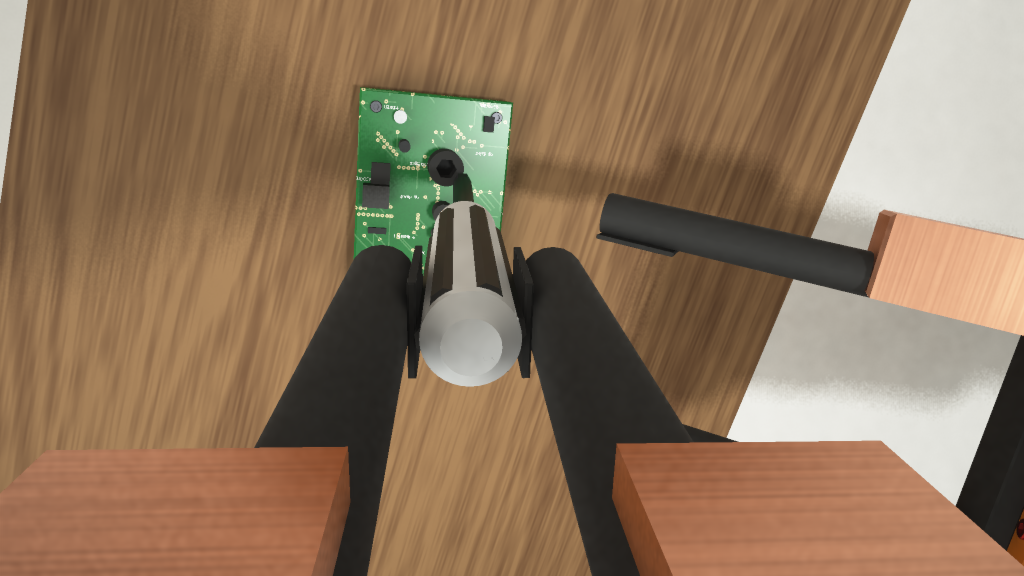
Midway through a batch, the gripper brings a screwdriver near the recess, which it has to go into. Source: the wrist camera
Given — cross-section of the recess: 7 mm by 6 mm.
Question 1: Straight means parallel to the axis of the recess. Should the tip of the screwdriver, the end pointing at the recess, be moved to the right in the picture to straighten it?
No
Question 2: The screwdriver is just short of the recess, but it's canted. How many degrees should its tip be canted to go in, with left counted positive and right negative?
+5.8°
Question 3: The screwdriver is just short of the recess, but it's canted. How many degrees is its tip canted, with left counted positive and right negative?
-5.8°
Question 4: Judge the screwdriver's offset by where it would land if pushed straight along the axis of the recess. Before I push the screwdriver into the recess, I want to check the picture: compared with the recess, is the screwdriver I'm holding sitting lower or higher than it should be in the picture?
lower
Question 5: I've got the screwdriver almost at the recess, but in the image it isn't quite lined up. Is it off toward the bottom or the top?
bottom
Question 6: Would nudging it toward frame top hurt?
No
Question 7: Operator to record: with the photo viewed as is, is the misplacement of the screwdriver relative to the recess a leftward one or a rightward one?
Rightward
